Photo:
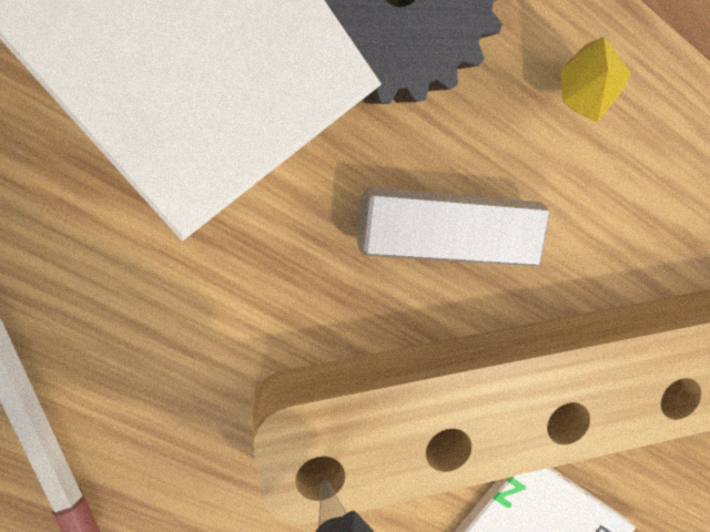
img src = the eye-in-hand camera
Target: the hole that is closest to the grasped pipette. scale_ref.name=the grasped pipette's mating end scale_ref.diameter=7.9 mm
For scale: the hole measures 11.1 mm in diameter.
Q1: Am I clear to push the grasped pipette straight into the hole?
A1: Yes. It's lined up and straight, so slide it straight in.
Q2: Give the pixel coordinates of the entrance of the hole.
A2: (320, 478)
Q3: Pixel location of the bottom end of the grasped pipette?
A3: (324, 483)
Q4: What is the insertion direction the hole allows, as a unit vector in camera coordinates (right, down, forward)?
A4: [-0.19, -0.25, 0.95]
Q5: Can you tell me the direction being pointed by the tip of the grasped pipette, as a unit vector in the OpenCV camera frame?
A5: [-0.19, -0.26, 0.94]
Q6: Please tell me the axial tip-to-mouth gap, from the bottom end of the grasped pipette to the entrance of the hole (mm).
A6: 1
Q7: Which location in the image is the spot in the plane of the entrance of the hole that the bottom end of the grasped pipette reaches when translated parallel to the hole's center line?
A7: (324, 480)
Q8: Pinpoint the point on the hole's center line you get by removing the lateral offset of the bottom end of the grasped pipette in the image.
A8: (321, 482)
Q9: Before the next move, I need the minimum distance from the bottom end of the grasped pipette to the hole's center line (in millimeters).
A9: 1
